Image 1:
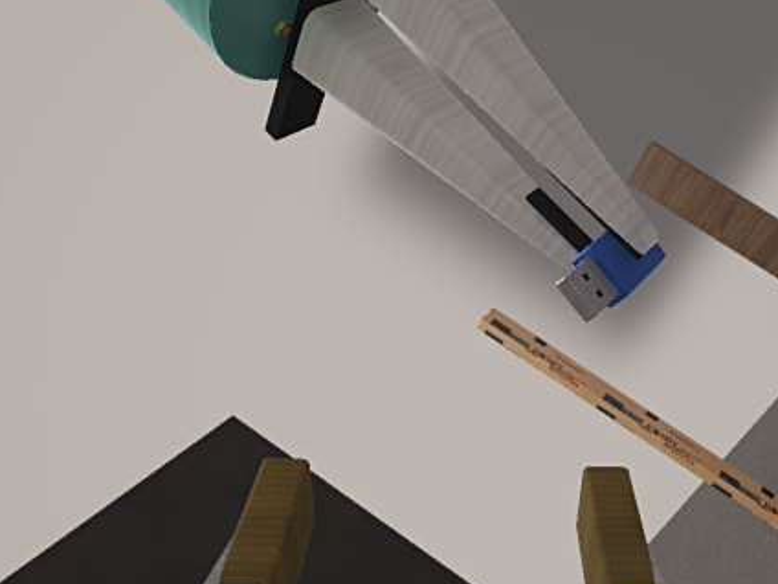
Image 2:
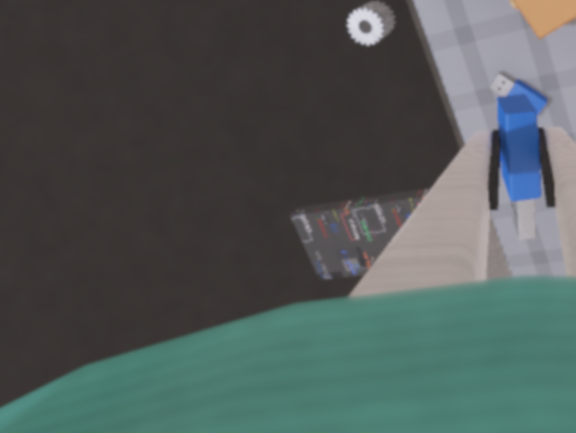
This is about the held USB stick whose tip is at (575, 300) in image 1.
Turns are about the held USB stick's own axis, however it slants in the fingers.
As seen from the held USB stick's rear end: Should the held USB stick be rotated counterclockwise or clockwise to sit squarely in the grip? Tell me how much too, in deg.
9 degrees clockwise
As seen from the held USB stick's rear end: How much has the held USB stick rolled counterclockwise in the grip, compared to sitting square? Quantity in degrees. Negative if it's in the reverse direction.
9
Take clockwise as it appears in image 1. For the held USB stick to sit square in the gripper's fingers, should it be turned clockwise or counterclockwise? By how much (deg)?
9 degrees counterclockwise
